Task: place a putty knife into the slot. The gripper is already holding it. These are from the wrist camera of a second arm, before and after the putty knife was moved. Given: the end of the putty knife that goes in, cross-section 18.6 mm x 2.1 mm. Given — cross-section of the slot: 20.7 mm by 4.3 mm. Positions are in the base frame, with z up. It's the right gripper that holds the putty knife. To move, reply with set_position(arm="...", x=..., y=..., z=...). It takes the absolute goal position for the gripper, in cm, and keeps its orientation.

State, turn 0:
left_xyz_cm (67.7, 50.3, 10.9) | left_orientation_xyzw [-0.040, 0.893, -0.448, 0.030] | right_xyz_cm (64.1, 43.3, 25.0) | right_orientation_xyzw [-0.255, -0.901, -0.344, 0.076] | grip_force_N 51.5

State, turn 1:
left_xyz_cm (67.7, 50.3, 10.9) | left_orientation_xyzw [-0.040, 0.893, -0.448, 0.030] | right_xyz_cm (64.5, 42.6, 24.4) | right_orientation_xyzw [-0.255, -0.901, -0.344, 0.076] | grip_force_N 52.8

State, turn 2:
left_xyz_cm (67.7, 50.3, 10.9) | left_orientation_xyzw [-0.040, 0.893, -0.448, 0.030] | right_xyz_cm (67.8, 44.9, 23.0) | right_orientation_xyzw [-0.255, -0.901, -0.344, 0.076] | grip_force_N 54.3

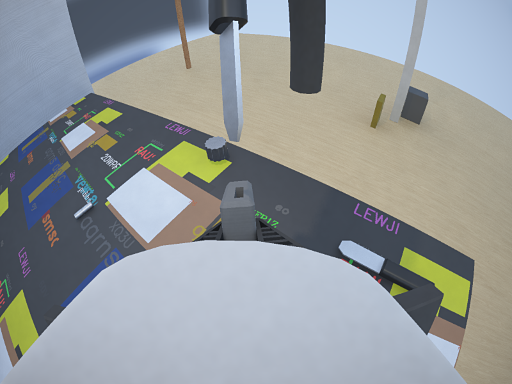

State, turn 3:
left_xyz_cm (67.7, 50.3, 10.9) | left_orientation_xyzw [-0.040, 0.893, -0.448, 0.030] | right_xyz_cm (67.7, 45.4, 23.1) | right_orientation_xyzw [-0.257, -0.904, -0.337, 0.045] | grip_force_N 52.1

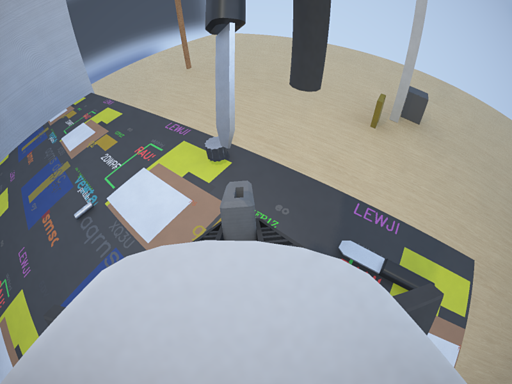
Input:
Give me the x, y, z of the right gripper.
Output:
(67.7, 45.4, 23.1)
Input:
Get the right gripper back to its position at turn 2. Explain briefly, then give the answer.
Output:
Now at (67.7, 45.4, 23.1)
Move by (0.1, -0.5, -0.1)
x: 67.7 + 0.1 = 67.8
y: 45.4 - 0.5 = 44.9
z: 23.1 - 0.1 = 23.0
So: set_position(arm="right", x=67.8, y=44.9, z=23.0)
